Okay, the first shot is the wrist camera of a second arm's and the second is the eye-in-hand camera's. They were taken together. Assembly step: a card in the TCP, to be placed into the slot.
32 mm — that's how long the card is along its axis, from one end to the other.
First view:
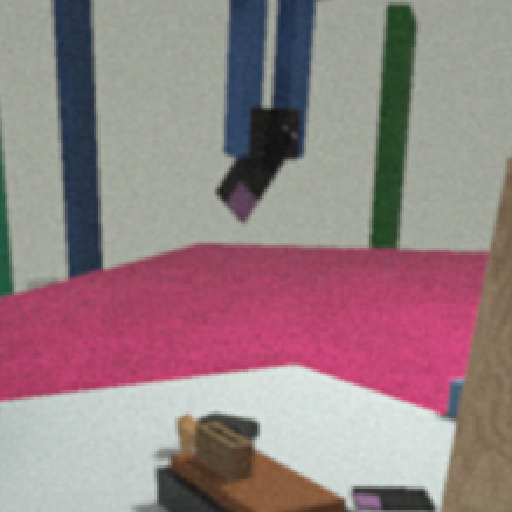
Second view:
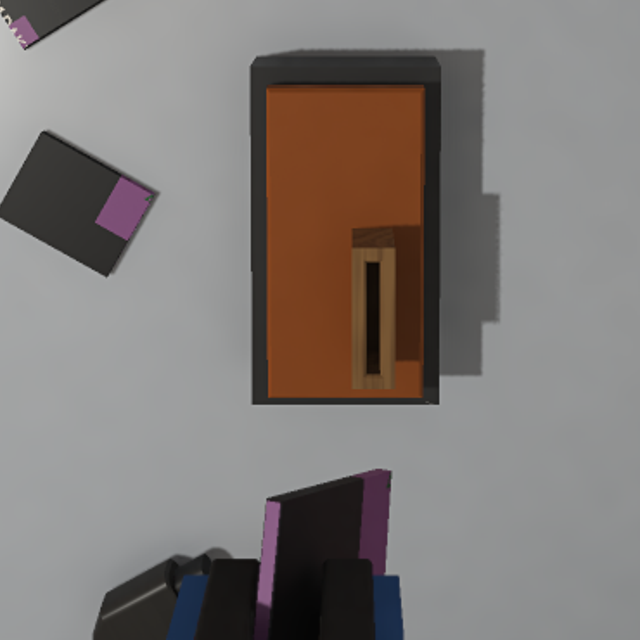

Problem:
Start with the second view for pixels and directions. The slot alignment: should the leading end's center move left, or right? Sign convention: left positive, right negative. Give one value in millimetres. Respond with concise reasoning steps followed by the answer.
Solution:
Leading end at (378, 567), slot at (373, 319)
Gap along the axis ≈ 81.9 mm
Pushed straight in, it lands at (367, 320)
Its miss has a component of 5.8 px left
Scale that way ≈ 4.63 px/mm
Offset = 5.8 / 4.63 = 1.3 mm
Answer: -1.3
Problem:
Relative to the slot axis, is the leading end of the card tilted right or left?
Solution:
Right
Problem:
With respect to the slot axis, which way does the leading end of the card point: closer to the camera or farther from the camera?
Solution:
Farther
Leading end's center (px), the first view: (229, 208)
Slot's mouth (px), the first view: (223, 434)
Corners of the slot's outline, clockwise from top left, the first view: (205, 426), (212, 425), (243, 442), (236, 443)
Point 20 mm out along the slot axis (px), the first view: (224, 383)
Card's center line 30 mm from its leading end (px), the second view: (270, 618)
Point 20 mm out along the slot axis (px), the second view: (376, 360)
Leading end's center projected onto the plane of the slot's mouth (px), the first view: (226, 433)
